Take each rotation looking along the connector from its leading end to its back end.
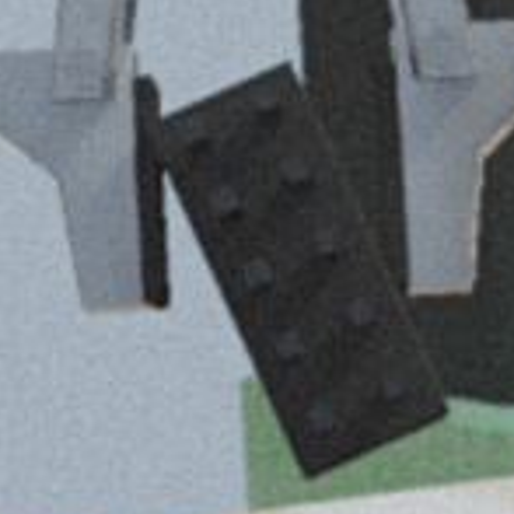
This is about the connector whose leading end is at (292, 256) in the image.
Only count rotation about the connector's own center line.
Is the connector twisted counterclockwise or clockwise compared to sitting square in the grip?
counterclockwise
